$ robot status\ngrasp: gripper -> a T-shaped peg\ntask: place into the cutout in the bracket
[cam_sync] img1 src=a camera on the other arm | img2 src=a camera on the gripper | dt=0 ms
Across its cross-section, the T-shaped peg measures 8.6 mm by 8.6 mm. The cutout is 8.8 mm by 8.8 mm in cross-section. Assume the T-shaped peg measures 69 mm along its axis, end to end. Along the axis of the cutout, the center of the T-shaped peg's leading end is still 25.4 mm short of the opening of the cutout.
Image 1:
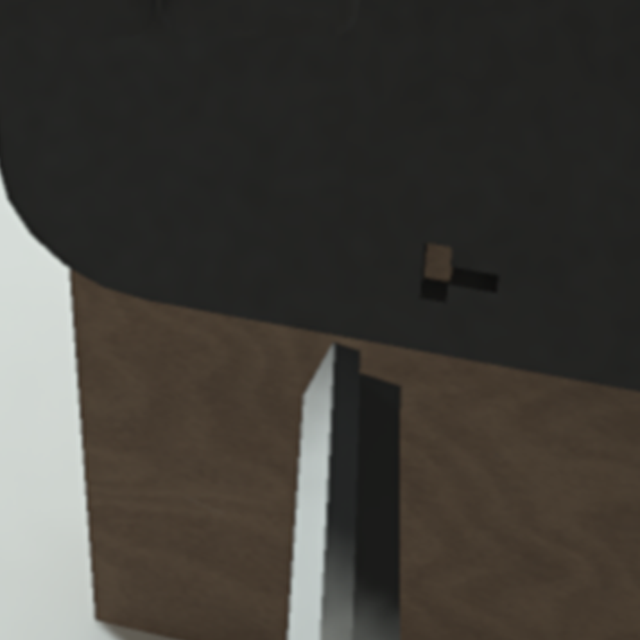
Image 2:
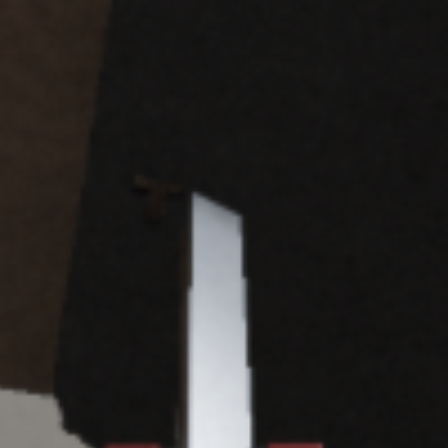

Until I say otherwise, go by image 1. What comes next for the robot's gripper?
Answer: Tilt the T-shaped peg's rear end 9° to the left, pivoting on its leading end. Turn it 20° anticlockwise, as seen from its rear end. Shift the T-shaped peg 8 mm to the right and 6 mm away from the viewer. Then push it straight in.
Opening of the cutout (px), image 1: [459, 277]
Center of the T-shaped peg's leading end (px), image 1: [357, 381]
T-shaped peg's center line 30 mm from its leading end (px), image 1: [349, 621]
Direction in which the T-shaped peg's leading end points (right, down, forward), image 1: [0.13, -0.55, 0.82]
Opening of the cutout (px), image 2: [156, 203]
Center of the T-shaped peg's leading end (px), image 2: [202, 224]
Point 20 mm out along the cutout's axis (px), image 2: [154, 247]
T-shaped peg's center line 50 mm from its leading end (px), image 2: [203, 431]
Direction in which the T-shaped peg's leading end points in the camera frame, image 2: [0.05, -0.48, 0.87]
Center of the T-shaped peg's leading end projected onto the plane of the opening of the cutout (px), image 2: [199, 170]
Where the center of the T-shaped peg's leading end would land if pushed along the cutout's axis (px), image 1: [398, 224]
